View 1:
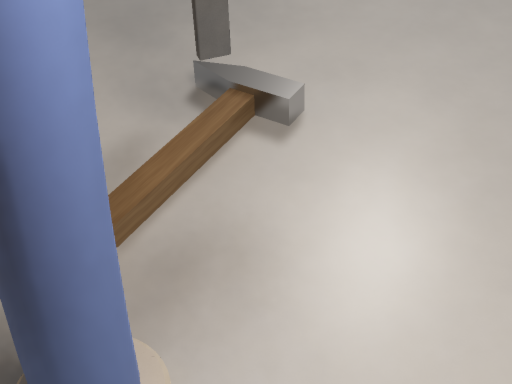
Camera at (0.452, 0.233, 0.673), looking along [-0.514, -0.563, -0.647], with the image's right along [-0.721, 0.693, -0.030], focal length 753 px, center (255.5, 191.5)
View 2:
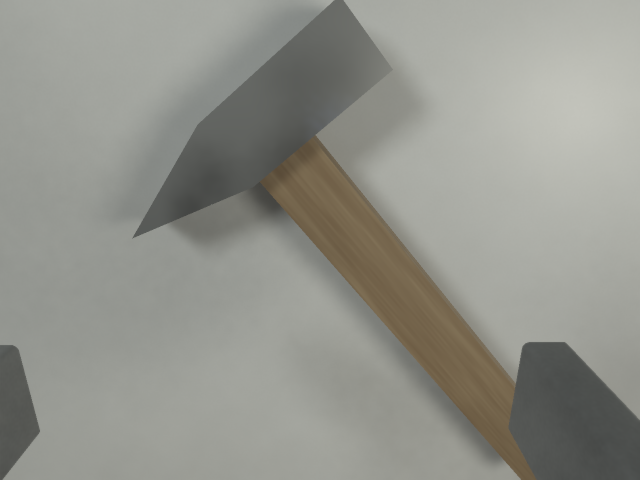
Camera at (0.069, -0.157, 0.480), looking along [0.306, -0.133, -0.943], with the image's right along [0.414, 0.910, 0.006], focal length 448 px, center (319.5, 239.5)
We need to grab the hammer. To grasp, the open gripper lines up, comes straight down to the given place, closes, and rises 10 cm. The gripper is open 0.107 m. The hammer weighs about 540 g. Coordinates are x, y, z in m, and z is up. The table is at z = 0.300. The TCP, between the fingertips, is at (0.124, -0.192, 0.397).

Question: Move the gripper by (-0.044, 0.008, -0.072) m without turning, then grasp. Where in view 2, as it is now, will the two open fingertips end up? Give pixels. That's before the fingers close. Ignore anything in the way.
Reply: (99, 147) and (414, 146)

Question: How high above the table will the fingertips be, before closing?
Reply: 0.026 m

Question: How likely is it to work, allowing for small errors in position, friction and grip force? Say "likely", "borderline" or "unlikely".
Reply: borderline

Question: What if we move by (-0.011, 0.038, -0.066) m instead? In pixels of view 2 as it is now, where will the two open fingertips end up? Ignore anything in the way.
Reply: (218, 201) and (531, 200)
